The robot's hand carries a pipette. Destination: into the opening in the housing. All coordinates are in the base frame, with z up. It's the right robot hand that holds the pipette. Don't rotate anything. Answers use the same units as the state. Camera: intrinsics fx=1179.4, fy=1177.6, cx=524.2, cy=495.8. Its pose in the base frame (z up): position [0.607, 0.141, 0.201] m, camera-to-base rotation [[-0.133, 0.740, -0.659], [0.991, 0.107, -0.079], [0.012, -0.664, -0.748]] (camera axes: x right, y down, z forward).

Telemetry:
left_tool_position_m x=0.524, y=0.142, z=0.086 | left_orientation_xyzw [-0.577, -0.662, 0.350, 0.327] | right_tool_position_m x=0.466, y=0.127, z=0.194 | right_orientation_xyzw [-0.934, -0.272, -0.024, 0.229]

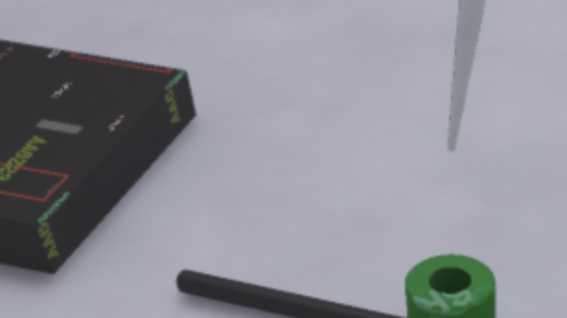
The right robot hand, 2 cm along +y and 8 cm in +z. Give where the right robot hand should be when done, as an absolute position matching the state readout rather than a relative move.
x=0.466, y=0.147, z=0.274
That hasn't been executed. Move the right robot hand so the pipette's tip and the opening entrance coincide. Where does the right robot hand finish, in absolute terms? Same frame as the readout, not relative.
x=0.470, y=0.127, z=0.172
